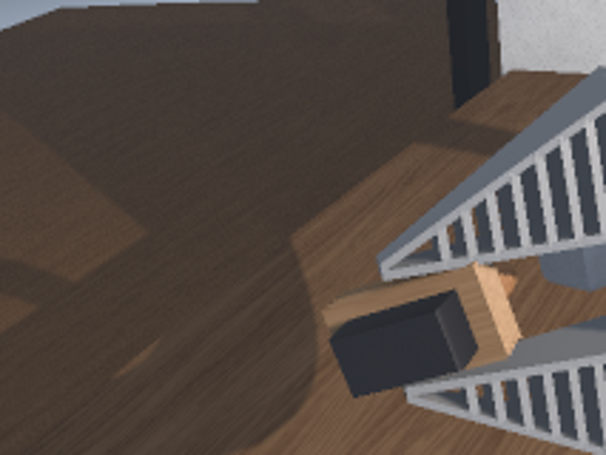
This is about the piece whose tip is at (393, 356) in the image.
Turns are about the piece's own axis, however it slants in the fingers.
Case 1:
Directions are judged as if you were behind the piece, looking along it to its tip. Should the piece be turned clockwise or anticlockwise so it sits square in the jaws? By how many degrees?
anticlockwise, 11°

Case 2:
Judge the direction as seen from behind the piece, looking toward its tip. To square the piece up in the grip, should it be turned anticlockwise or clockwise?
anticlockwise

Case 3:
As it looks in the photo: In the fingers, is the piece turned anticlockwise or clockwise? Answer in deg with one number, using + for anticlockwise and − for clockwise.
+11
